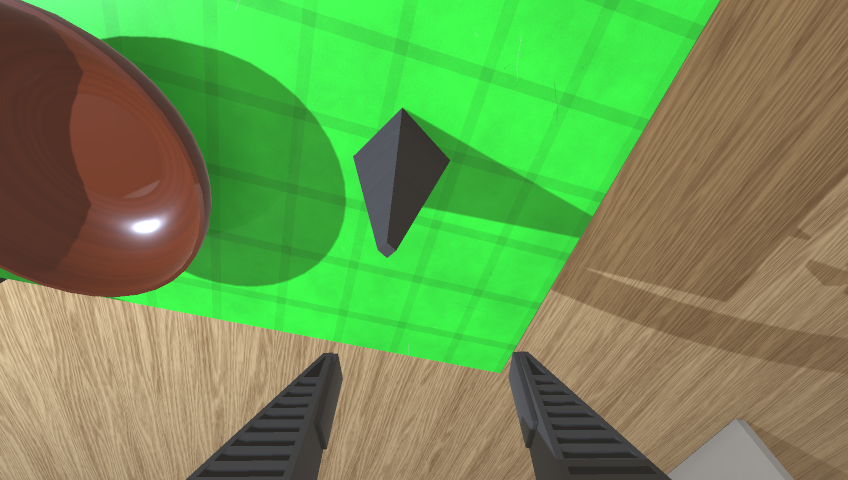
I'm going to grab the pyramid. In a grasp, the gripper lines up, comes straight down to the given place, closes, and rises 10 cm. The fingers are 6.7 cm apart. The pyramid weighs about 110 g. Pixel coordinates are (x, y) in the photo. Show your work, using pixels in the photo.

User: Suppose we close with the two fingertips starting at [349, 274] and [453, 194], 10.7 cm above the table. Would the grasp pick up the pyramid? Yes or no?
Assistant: Way in: clear.
The fingers overlap it by 1.8 cm from their tips.
Width at the pads: 1.1 cm
Once gripped, the pads press on it about 10° from head-on.
Weight: about 110 g
Center of mass: [399, 175], 0.2 cm horizontally from the middle of where it's gripped
The pads can hold that.
Answer: Yes
